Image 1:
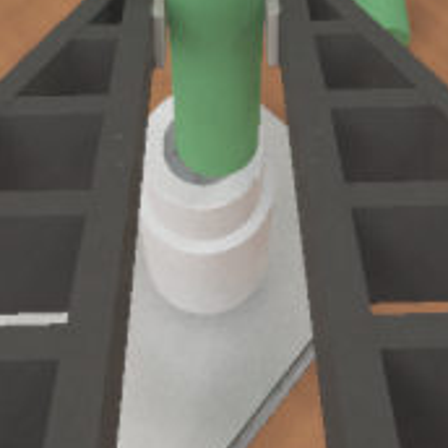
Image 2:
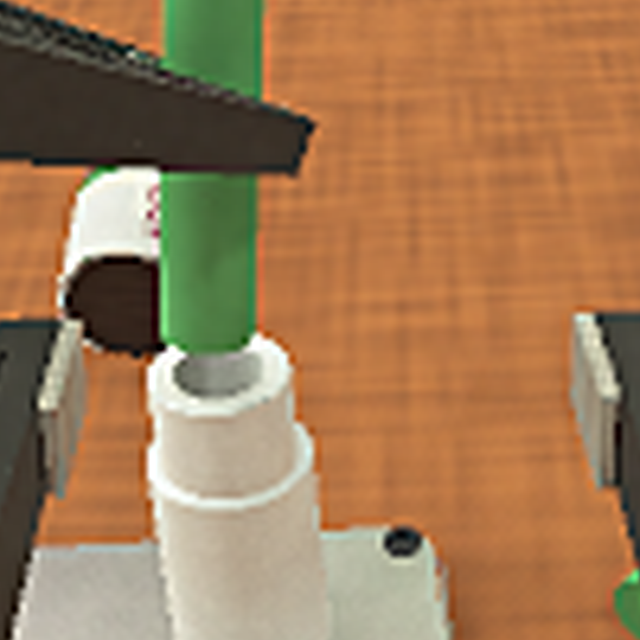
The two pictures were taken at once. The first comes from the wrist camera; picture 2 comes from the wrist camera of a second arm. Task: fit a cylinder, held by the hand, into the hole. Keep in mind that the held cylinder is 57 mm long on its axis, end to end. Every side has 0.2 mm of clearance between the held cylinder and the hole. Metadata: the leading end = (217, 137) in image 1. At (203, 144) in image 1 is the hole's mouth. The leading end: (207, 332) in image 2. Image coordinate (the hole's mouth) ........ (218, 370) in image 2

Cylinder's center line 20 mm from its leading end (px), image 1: (216, 59)
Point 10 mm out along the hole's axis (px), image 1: (202, 118)
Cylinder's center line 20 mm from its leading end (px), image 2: (209, 198)
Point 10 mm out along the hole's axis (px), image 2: (210, 312)
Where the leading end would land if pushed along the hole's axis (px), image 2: (214, 386)
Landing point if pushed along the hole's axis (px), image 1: (217, 161)
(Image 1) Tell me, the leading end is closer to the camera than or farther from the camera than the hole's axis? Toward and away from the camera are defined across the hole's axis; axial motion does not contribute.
Closer
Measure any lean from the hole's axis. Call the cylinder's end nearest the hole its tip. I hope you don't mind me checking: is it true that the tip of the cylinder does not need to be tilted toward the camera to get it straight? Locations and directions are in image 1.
Yes
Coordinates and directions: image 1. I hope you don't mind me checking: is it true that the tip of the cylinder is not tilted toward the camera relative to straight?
No
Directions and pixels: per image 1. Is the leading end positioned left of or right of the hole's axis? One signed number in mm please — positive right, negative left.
2.2
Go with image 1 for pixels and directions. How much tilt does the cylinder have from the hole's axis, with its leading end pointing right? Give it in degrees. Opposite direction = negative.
0
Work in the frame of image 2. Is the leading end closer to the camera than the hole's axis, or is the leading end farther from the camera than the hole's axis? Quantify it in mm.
3.5 mm closer
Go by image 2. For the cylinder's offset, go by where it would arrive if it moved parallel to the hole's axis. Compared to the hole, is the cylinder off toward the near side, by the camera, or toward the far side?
Toward the near side, 3.5 mm.
